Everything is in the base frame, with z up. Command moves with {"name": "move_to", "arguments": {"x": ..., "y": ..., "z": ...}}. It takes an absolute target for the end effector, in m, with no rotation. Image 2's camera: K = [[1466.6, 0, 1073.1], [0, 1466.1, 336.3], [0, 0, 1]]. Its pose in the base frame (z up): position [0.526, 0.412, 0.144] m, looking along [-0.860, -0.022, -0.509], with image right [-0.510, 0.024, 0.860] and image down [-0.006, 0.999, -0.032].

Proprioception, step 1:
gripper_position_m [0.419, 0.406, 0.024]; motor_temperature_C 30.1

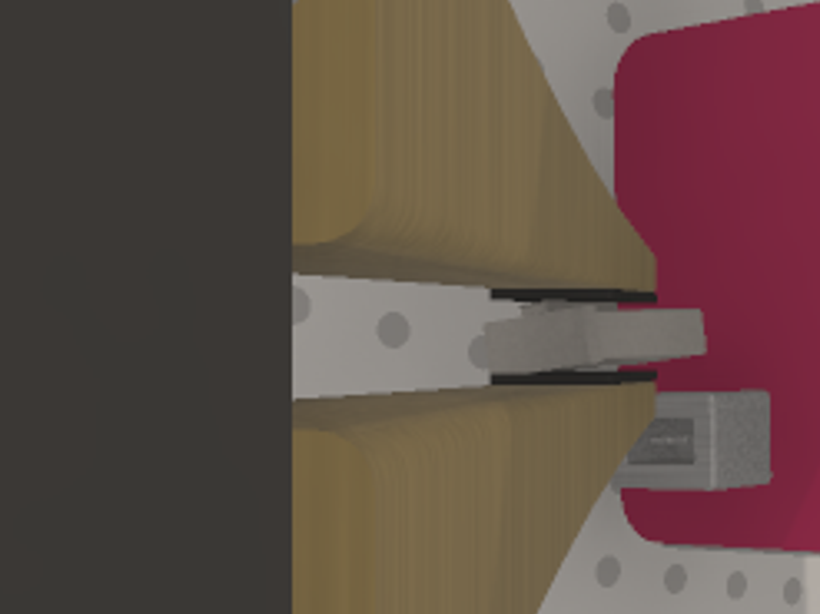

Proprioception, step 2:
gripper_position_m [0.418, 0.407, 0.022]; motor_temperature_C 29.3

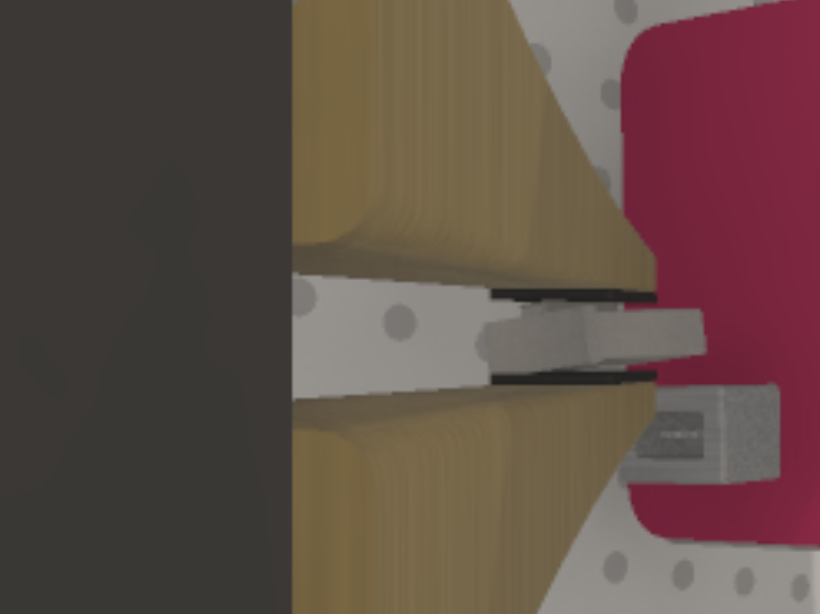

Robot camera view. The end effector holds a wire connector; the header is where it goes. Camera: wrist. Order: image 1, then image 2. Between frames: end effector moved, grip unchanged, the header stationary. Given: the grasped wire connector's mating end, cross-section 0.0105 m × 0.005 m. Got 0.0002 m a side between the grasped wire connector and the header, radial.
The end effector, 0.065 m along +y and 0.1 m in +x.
{"name": "move_to", "arguments": {"x": 0.518, "y": 0.472, "z": 0.022}}
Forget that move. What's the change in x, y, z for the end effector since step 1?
[-0.001, 0.001, -0.002]
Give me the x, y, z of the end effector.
[0.418, 0.407, 0.022]
